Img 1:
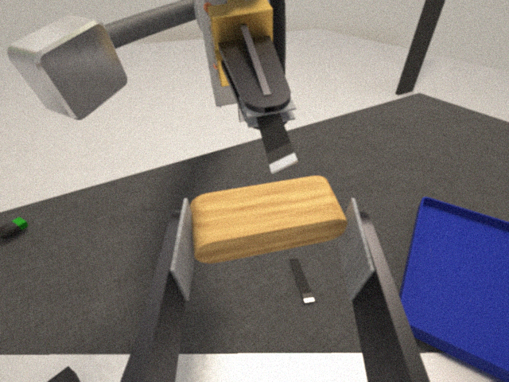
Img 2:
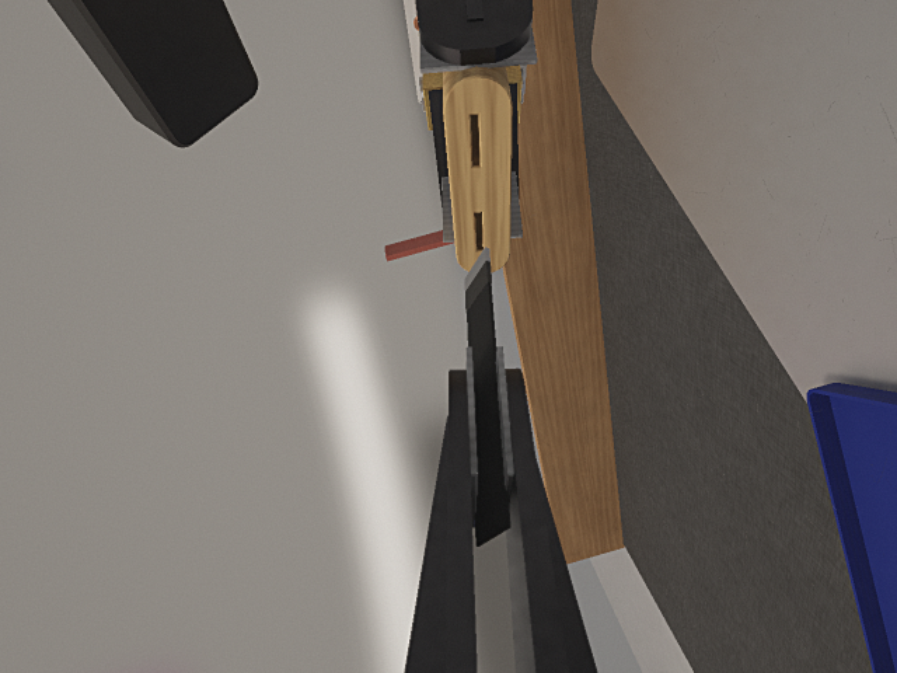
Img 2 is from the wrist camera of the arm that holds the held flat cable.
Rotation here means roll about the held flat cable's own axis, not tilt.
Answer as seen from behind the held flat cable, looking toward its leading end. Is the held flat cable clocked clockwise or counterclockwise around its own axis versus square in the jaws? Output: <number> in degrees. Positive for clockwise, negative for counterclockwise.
24.4
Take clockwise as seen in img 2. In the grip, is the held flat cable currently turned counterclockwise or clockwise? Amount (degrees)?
Clockwise, 24.4°
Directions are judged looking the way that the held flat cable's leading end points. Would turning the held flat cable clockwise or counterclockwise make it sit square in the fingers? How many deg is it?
Counterclockwise, 24.4°
